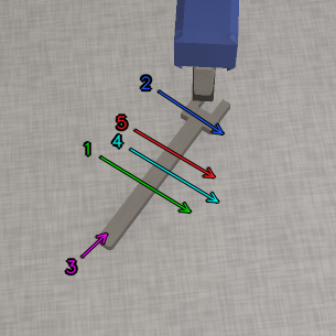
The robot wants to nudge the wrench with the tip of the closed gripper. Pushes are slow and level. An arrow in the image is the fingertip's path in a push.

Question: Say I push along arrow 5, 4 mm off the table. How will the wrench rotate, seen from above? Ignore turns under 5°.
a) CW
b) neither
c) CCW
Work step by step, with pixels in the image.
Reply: The push goes from (135, 130) to (213, 176).
In the image, it goes mostly right.
The center of mass is at (167, 161).
The push's line passes above the center of mass.
Pushing right, above the center of mass, turns it clockwise.
Answer: a
